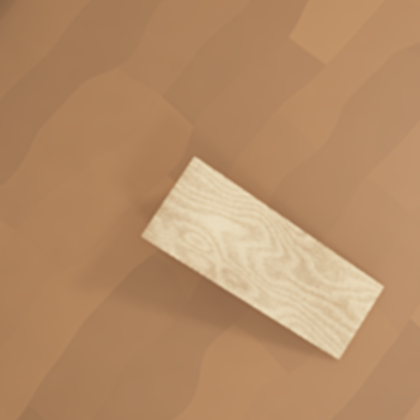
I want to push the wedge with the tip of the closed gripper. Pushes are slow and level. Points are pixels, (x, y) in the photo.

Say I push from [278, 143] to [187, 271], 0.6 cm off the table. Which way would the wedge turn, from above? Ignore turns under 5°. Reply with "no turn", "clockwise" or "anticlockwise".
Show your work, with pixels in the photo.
In the photo, it goes mostly down.
The center of mass is at [245, 248].
The push's line passes left of the center of mass.
Pushing down, left of the center of mass, turns it counterclockwise.
Answer: anticlockwise
